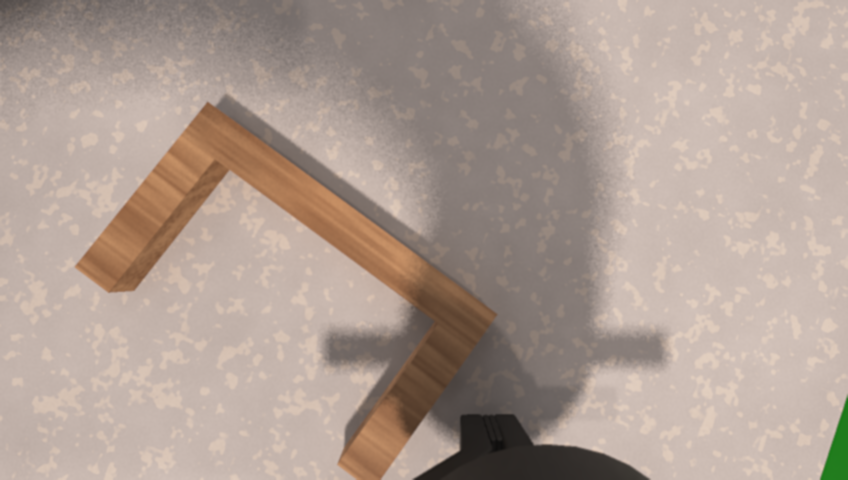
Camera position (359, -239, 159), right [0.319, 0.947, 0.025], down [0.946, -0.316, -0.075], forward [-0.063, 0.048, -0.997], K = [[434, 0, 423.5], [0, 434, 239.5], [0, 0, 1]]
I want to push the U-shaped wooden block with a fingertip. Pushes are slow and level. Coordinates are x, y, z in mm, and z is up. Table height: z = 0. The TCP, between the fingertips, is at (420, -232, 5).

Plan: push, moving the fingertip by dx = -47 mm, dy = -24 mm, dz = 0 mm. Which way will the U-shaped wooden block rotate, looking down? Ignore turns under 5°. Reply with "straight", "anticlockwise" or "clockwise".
straight
